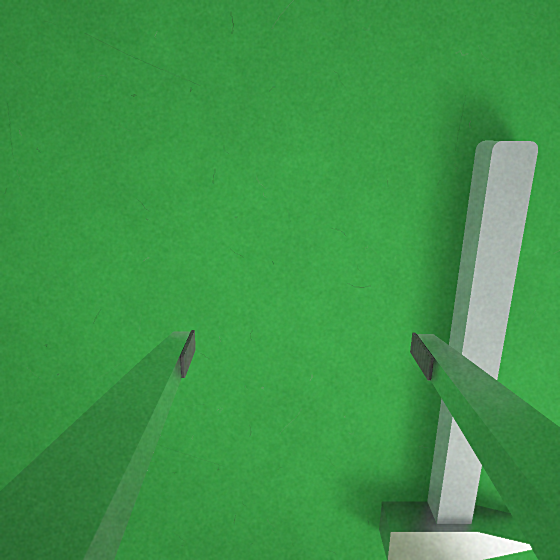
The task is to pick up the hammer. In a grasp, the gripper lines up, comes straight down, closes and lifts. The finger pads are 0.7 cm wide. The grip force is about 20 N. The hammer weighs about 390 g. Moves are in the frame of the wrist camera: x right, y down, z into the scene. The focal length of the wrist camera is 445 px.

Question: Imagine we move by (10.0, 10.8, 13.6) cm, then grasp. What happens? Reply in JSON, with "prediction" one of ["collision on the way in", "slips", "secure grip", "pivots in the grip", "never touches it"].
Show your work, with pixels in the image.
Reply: Open fingertips: (392, 480) and (504, 481)
Their height above the table: 0.5 cm
Way in: clear.
The fingers overlap it by 1.3 cm from their tips.
Width at the pads: 2.1 cm
Once gripped, the pads press on it head-on.
Weight: about 390 g
Center of mass: (446, 508), 1.5 cm horizontally from the middle of where it's gripped
The pads can hold that.
Answer: {"prediction": "secure grip"}

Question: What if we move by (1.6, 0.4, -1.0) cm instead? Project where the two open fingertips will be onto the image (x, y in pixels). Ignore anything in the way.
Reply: (241, 358) and (471, 361)

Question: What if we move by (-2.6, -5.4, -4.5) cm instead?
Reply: (45, 131) and (356, 136)

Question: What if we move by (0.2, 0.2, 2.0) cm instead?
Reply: (211, 338) and (400, 341)

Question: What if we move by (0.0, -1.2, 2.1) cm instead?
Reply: (205, 300) and (394, 303)

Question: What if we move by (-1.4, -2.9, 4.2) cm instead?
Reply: (182, 258) and (350, 261)

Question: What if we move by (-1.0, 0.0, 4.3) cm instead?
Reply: (191, 327) and (358, 329)

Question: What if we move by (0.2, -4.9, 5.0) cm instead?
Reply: (221, 215) and (383, 218)

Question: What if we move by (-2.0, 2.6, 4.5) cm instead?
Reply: (168, 385) and (334, 386)
